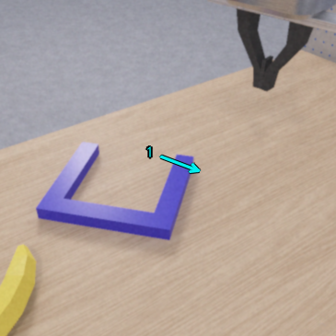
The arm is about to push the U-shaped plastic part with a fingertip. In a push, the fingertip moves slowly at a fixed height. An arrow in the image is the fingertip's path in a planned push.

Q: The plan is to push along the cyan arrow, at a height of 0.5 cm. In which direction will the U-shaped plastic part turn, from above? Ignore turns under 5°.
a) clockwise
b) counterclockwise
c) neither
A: a
